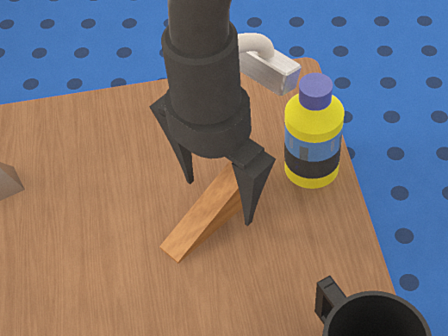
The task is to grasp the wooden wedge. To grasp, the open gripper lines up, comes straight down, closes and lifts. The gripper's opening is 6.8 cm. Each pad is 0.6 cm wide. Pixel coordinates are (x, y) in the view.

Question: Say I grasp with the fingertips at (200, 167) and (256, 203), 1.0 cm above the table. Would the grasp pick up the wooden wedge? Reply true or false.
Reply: true
